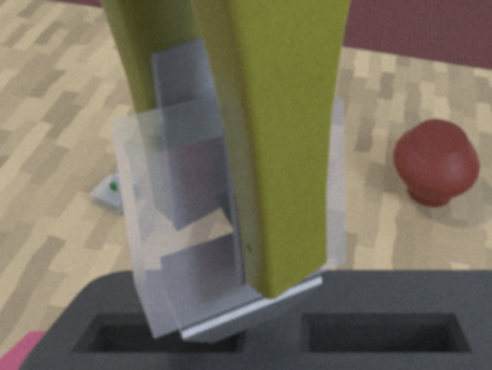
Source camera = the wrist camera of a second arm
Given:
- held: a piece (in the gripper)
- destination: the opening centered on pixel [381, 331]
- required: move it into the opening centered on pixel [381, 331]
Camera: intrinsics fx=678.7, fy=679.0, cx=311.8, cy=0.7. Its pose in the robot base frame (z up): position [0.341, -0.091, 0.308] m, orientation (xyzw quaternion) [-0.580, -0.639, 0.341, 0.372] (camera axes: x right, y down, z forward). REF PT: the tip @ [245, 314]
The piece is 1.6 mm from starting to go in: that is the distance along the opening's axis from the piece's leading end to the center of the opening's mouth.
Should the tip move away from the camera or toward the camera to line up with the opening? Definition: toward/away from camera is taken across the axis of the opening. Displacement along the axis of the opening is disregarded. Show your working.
Tip at [245, 314], opening at [381, 331]
Gap along the axis ≈ 1.6 mm
Pushed straight in, it lands at [245, 327]
Its miss has a component of 4.0 px away from the camera
Scale that way ≈ 4.13 px/mm
Offset = 4.0 / 4.13 = 1.0 mm
Answer: Toward
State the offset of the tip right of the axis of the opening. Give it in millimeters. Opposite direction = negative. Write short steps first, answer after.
Tip at [245, 314], opening at [381, 331]
Gap along the axis ≈ 1.6 mm
Pushed straight in, it lands at [245, 327]
Its miss has a component of 136.4 px left
Scale that way ≈ 8.68 px/mm
Offset = 136.4 / 8.68 = 15.7 mm
Answer: -15.7
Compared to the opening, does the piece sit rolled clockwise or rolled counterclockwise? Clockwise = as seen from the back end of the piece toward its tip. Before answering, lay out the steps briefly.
Across its tip, its midline runs from [207, 329] to [281, 299]
Matched to the opening, that would run from [205, 315] to [285, 313]
So it's rolled about 27° counterclockwise
Answer: Counterclockwise
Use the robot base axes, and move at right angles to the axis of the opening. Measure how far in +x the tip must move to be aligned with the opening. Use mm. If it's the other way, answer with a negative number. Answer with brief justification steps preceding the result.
Move right ≈ 15.7 mm, along [-0.05, 1.00, 0.08]
Move away from the camera ≈ -1.0 mm, along [-0.87, 0.00, -0.50]
x: 15.7 × -0.05 + -1.0 × -0.87 = 0.1 mm
Answer: +0.1
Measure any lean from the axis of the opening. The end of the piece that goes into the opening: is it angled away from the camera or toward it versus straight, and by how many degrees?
Away from the camera, 21°
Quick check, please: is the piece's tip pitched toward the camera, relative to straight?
No
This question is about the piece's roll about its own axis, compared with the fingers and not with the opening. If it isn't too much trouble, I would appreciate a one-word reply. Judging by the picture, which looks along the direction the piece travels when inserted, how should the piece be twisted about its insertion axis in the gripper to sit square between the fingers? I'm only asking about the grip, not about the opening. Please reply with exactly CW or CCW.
CCW
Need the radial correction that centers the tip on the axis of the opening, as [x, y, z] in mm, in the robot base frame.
[0.1, 15.6, 1.7]
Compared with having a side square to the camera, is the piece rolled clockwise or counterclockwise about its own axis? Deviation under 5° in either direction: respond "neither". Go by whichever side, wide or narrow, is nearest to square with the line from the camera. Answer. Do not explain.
Counterclockwise
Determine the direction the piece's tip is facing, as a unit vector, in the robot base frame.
[0.16, 0.11, -0.98]
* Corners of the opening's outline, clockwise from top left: [309, 316], [448, 316], [461, 348], [308, 348]
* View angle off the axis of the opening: 65°
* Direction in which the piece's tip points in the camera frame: [0.03, 0.94, 0.34]
